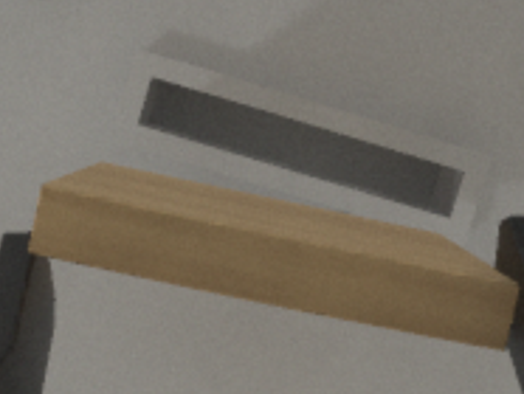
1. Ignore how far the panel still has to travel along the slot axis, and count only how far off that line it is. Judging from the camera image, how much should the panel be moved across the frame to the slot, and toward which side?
4.9 mm toward the right
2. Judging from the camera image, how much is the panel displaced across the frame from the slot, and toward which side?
4.9 mm toward the left
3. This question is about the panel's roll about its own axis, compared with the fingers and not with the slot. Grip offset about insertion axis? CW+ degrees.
+14°
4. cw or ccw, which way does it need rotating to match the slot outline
cw
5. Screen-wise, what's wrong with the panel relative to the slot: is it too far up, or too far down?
It's too far down on the screen.
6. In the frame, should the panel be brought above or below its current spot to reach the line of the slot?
Above
